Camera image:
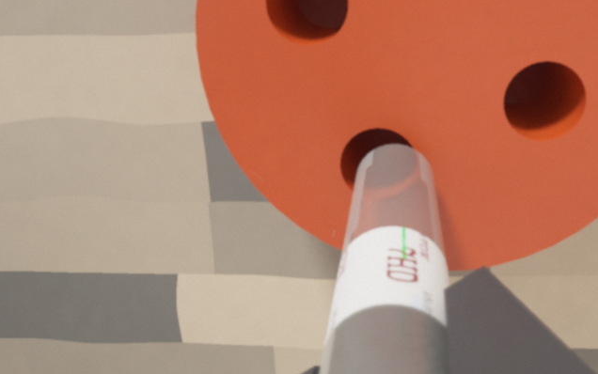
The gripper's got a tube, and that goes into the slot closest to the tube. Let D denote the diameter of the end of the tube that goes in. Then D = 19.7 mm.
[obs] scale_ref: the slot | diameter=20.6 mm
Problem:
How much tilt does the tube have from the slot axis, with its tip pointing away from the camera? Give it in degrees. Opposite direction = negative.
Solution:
-1
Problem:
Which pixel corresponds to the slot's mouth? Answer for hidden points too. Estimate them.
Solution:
[378, 165]
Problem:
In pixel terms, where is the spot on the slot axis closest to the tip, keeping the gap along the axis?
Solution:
[377, 171]
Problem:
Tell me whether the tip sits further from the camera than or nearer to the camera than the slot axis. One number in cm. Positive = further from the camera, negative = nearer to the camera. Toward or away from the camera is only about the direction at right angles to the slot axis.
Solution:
0.15
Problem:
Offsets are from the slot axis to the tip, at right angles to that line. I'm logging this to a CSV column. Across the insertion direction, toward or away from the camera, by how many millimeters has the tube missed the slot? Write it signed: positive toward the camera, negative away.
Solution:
-1.5
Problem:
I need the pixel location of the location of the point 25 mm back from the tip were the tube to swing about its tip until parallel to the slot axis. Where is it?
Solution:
[391, 219]
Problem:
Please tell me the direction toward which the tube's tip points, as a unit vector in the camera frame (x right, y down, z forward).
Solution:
[0.04, -0.30, 0.95]
